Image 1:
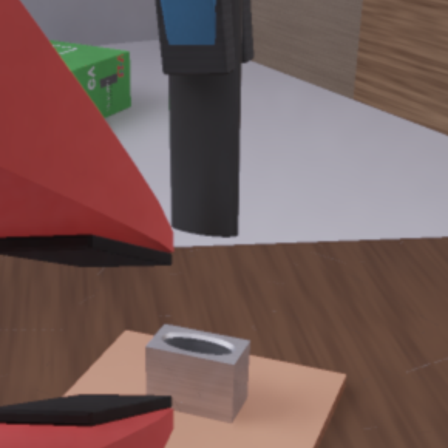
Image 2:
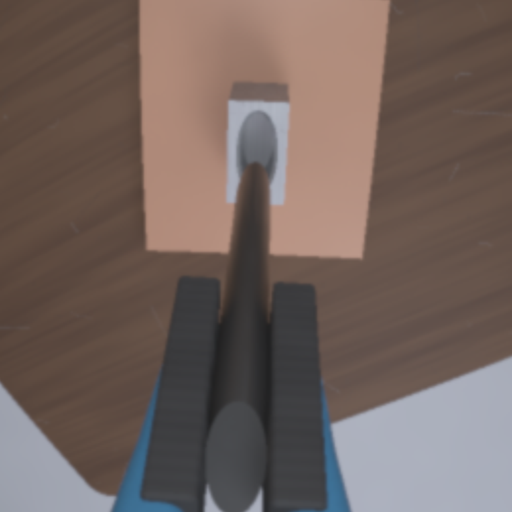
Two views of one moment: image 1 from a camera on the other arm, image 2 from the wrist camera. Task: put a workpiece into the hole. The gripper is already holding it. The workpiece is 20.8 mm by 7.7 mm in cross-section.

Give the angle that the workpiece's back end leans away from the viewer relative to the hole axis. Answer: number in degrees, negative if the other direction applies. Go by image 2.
1
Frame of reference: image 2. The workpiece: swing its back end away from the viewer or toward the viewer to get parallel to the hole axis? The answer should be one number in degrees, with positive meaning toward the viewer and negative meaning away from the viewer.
1
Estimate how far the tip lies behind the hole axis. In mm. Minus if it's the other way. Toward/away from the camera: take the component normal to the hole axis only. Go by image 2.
-1.4
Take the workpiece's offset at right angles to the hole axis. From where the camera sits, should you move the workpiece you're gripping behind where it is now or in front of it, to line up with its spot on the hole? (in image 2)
Behind
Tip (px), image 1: (204, 230)
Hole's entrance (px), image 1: (198, 343)
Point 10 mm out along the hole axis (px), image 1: (198, 314)
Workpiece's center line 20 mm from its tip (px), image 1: (204, 163)
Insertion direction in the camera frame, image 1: [-0.03, 0.88, 0.48]
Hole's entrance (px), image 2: (257, 154)
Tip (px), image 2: (252, 206)
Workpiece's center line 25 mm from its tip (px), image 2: (248, 264)
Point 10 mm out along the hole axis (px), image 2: (256, 167)
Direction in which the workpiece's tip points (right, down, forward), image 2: [0.00, -0.58, 0.81]
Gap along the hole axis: 37.8 mm
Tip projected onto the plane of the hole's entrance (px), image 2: (257, 149)
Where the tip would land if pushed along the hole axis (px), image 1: (202, 344)
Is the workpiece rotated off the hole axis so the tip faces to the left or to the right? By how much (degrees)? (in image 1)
Right, 1 deg
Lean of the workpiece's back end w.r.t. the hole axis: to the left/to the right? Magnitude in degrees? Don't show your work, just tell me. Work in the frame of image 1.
Left, 1 deg
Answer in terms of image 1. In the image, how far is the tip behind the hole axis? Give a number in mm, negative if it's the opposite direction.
-0.4
